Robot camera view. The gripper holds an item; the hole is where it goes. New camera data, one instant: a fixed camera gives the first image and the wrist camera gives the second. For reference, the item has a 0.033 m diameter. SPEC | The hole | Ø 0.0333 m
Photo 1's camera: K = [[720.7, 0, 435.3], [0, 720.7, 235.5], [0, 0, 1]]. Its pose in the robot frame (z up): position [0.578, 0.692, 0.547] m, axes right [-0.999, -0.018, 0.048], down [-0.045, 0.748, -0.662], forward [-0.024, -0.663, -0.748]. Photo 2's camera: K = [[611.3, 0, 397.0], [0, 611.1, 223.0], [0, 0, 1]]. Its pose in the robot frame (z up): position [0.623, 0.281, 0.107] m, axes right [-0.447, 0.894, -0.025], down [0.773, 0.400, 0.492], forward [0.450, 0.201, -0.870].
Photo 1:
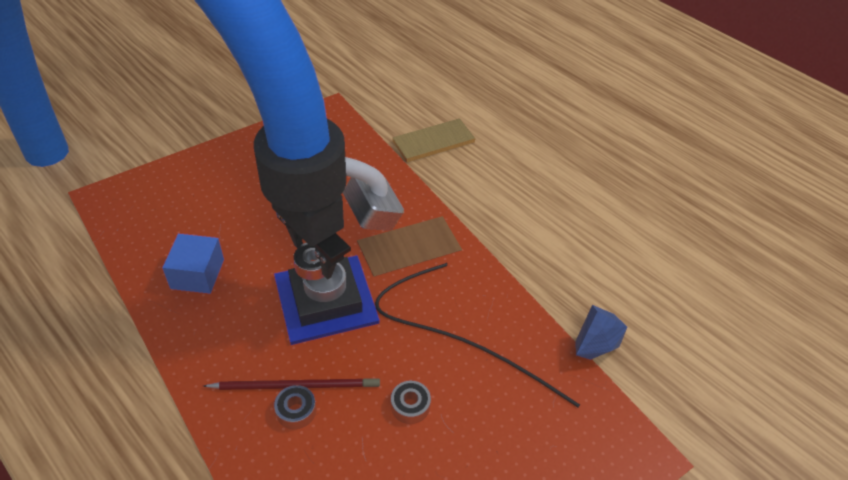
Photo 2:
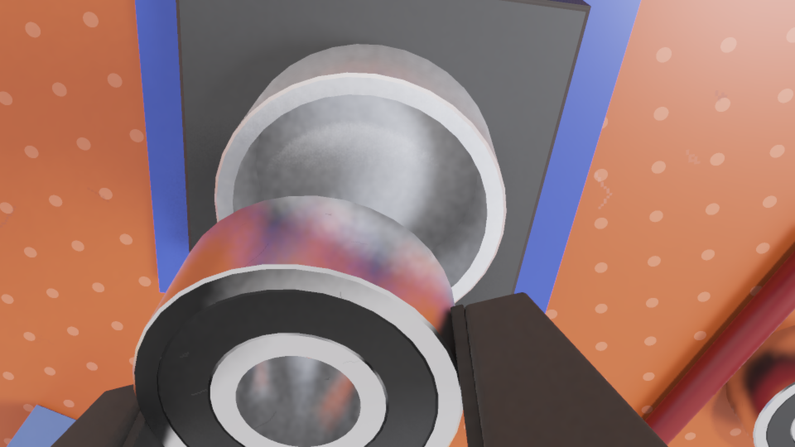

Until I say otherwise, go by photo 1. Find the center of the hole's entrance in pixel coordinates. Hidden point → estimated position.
[324, 275]
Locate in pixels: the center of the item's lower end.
[313, 265]
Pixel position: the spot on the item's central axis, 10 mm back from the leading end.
[312, 258]
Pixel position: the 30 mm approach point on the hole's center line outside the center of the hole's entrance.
[321, 253]
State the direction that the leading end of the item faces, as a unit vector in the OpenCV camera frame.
[-0.05, 0.66, 0.75]
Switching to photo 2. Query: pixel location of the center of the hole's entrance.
[359, 217]
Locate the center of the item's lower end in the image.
[317, 319]
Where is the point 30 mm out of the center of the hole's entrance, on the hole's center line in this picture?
[333, 382]
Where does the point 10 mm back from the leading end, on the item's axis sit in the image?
[303, 378]
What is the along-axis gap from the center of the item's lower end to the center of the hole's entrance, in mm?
12.3
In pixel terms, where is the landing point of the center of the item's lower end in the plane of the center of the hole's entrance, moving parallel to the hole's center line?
[329, 262]
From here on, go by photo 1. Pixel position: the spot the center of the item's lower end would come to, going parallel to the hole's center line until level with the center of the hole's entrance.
[314, 274]
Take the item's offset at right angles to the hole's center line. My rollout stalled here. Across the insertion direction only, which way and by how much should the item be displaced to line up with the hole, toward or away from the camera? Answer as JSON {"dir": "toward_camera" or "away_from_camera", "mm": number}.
{"dir": "toward_camera", "mm": 2.5}
